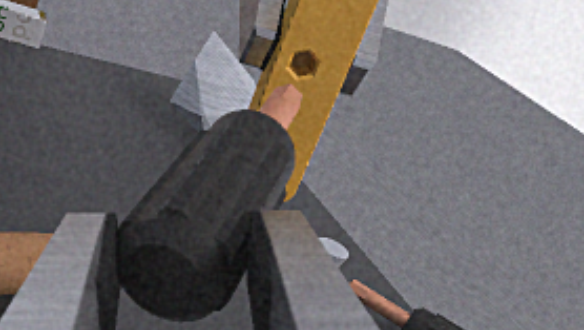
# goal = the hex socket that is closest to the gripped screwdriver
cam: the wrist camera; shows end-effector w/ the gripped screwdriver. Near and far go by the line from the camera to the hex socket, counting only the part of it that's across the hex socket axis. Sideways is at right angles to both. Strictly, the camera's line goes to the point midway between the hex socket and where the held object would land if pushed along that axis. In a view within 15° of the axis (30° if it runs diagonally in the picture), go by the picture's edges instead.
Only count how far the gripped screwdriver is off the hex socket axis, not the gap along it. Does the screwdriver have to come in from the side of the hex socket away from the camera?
No
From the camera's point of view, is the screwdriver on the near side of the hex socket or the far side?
The near side.
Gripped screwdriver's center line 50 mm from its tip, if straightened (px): (311, 176)
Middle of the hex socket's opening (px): (303, 64)
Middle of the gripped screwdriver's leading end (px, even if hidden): (288, 97)
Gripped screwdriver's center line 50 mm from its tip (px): (229, 182)
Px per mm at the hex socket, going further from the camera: 3.2
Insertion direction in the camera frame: [0.05, -0.49, 0.87]
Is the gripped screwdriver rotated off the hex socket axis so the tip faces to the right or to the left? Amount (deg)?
Right, 19°
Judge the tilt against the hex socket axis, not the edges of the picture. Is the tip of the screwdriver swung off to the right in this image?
Yes.
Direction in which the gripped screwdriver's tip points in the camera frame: [0.37, -0.51, 0.78]
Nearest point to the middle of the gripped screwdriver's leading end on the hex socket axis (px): (320, 108)
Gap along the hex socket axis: 41 mm
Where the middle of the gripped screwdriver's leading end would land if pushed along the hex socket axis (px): (275, 55)
